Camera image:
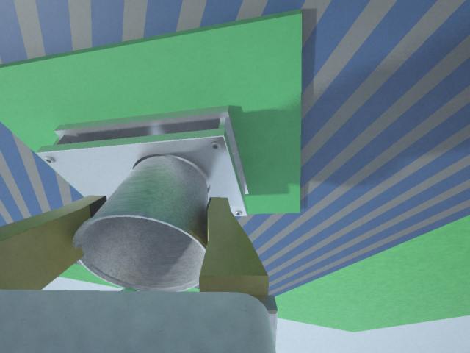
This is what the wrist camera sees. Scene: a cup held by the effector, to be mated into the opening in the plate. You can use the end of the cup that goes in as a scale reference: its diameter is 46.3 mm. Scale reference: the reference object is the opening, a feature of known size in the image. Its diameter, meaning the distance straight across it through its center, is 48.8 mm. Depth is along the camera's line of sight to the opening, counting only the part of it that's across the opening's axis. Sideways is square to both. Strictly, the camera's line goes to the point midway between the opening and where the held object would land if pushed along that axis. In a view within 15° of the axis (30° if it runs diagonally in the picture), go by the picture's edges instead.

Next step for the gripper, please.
Swing the cup's tail end 12° farther from the camera, pivoting on its leading end. Shift the cup 2.4 mm farther from the camera. Then push it straight in.
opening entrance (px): (171, 181)
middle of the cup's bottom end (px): (169, 187)
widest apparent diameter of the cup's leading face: 79 px
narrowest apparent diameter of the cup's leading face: 55 px
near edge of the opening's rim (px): (179, 157)
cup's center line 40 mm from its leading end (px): (150, 242)
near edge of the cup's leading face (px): (178, 158)
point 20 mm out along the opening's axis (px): (163, 208)
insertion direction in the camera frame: [0.08, -0.77, 0.63]
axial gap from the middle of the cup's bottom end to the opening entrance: 6.7 mm
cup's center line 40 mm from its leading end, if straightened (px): (149, 250)
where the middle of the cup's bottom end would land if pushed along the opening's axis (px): (172, 179)
